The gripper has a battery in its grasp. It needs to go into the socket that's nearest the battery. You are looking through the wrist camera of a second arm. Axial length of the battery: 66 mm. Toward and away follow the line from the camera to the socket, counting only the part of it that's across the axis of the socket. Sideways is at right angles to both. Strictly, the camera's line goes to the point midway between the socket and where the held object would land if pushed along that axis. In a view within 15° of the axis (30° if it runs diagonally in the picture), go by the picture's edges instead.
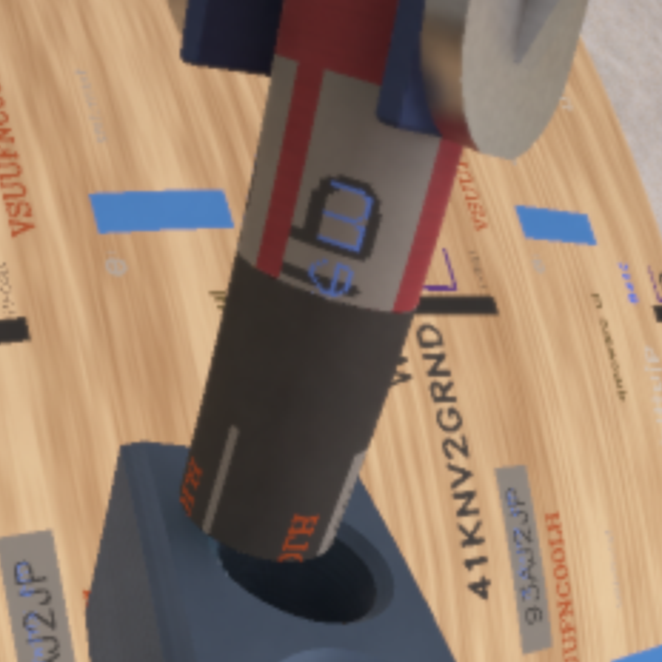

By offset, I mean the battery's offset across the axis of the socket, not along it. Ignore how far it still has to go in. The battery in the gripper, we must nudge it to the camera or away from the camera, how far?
To the camera, 1 mm.
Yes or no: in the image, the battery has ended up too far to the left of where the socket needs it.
Yes
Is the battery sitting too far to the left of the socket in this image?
Yes
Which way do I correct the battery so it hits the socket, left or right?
right
